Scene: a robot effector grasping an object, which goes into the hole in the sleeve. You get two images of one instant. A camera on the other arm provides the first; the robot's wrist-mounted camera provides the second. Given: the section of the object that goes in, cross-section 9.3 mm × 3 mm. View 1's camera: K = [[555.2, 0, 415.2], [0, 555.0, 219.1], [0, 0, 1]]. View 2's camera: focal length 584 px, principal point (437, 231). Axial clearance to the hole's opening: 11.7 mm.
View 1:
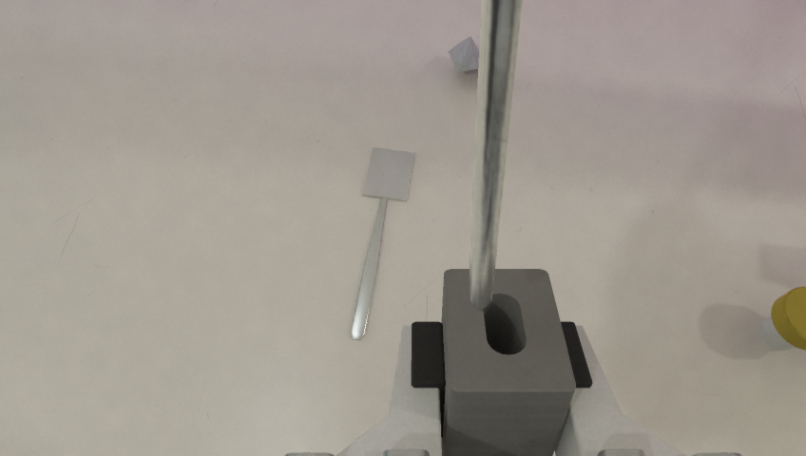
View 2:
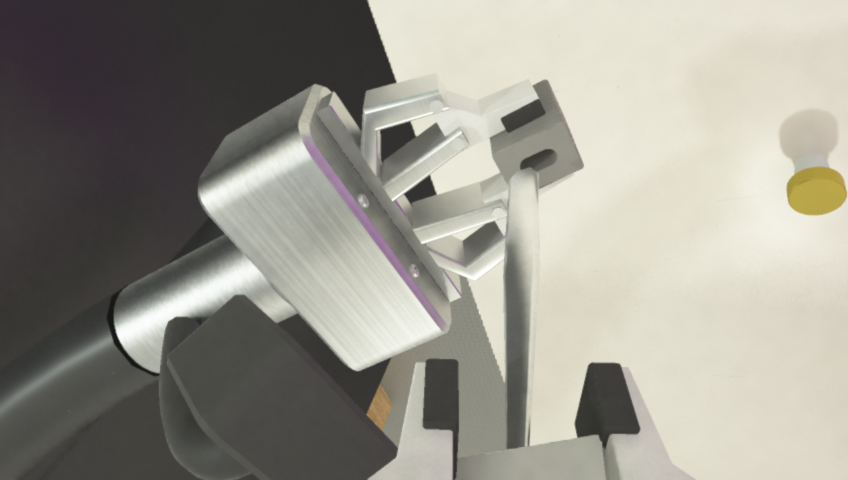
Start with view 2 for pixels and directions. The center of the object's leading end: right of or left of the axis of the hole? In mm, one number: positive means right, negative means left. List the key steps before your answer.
Leading end at (523, 172), hole at (538, 161)
Gap along the axis ≈ 11.7 mm
Pushed straight in, it lands at (519, 154)
Its miss has a component of 16.4 px left
Scale that way ≈ 3.11 px/mm
Offset = 16.4 / 3.11 = 5.3 mm
So: -5.3
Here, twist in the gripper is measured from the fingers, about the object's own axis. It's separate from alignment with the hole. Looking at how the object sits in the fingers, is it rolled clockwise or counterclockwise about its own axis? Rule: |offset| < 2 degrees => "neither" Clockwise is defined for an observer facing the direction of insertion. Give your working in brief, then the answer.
Across its leading end, its midline runs from (515, 175) to (532, 169)
Square in the fingers, that would run from (514, 171) to (532, 172)
So it's rolled about 27° counterclockwise
So: Counterclockwise
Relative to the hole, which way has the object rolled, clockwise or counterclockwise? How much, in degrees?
Clockwise, 3 degrees
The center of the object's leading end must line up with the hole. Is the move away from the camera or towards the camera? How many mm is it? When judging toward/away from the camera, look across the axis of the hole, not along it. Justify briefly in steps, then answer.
View 2: leading end at (523, 172), hole at (538, 161)
View 1: leading end at (479, 295), hole at (503, 322)
Let g be the gap along the axis, d the offset away from view 2's camera, and s the offset to the right in view 2
s ≈ -5.3 mm
In view 2 it looks 1.8 mm out along the axis: 0.49 g + 0.87 d + 0.02 s = 1.8
In view 1 it looks 3.2 mm out along the axis: 0.64 g + 0.03 d + 0.77 s = 3.2
Solving: g = 11.6 mm, d = -4.3 mm
So: Away, 4.3 mm
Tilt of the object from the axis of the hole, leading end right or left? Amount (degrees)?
Right, 7 degrees
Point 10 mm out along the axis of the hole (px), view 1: (510, 281)
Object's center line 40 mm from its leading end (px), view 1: (497, 47)
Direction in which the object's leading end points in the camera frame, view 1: [0.04, 0.68, 0.73]
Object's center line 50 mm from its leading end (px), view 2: (521, 275)
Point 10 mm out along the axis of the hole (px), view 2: (542, 176)
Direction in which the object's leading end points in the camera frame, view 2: [0.13, -0.58, 0.80]
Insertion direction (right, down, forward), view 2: [0.01, -0.57, 0.82]
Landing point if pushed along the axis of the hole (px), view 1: (473, 343)
